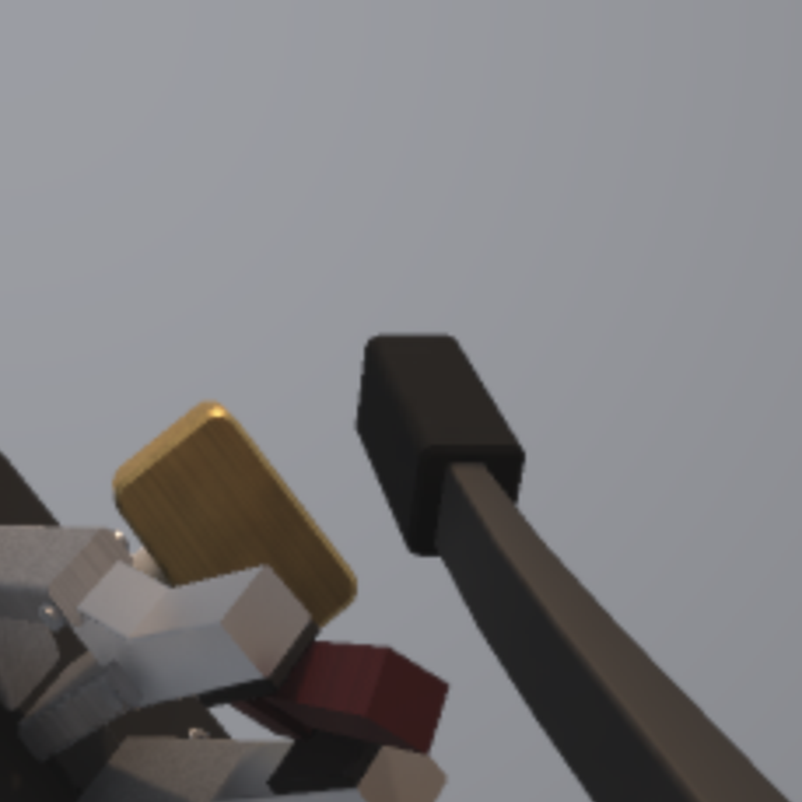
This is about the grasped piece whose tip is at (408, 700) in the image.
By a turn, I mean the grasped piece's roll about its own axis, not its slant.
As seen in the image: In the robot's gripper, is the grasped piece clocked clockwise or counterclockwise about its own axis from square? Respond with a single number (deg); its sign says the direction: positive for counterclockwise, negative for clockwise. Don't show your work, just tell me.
19
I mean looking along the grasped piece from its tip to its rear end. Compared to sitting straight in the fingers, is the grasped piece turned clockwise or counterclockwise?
counterclockwise
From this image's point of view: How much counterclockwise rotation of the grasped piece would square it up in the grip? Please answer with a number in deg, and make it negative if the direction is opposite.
-19
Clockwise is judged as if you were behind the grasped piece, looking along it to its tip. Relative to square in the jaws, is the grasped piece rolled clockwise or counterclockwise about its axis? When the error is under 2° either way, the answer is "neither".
clockwise
